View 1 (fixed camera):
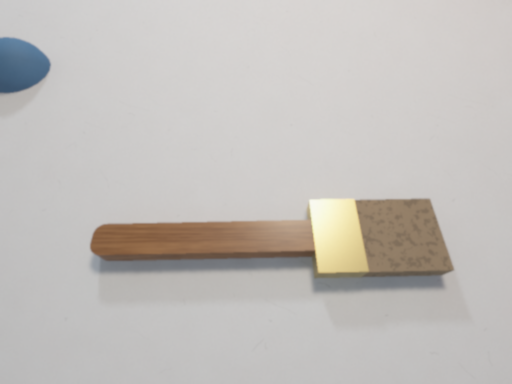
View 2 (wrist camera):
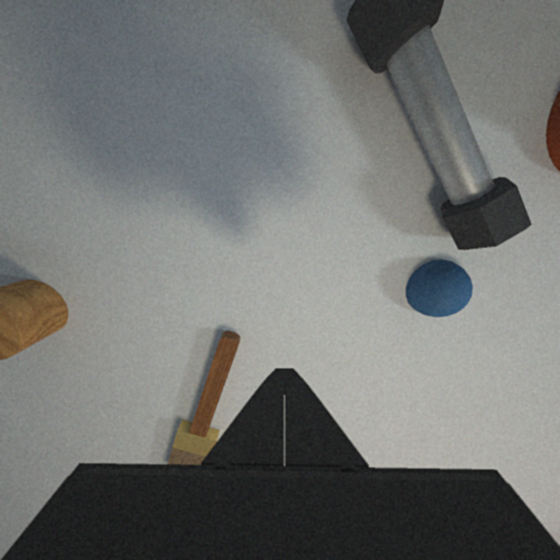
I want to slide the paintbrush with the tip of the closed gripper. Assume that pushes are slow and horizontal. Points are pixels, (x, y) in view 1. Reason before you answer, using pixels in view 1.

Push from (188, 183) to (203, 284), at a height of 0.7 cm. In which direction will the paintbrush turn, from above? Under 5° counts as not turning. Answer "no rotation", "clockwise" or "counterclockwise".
Center of mass: (300, 238)
Looking along the push, its line passes 5.7 cm right of the center of mass.
Pushing on the right turns it counterclockwise.
Answer: counterclockwise
